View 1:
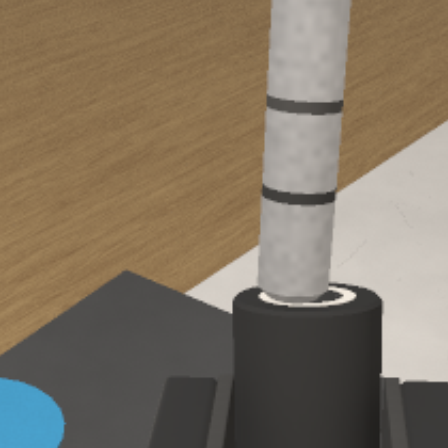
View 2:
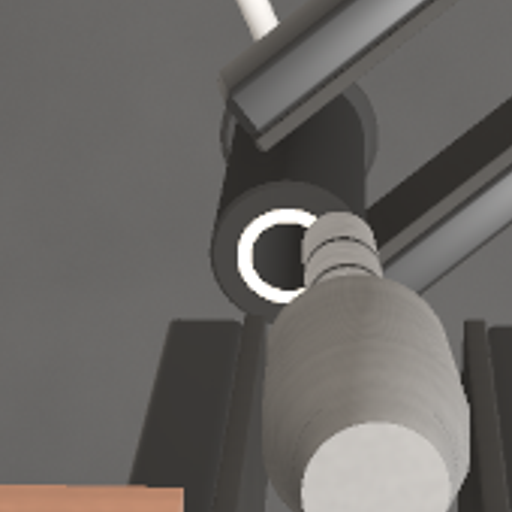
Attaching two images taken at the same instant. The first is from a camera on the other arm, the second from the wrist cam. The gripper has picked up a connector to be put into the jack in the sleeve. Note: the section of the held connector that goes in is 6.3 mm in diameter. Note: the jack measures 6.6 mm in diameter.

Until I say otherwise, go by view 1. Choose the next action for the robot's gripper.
Swing the connector's back end 4° left and 6° away from the camera, pivoting on its leading end. Shift the connector 1 mm right and 5 mm away from the camera. Then push it straight in.
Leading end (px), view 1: (292, 295)
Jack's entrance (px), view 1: (307, 295)
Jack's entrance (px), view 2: (288, 256)
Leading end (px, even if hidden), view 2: (338, 243)
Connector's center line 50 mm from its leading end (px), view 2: (375, 487)
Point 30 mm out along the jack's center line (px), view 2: (272, 425)
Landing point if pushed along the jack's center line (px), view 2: (338, 239)
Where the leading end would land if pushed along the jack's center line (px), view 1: (292, 306)
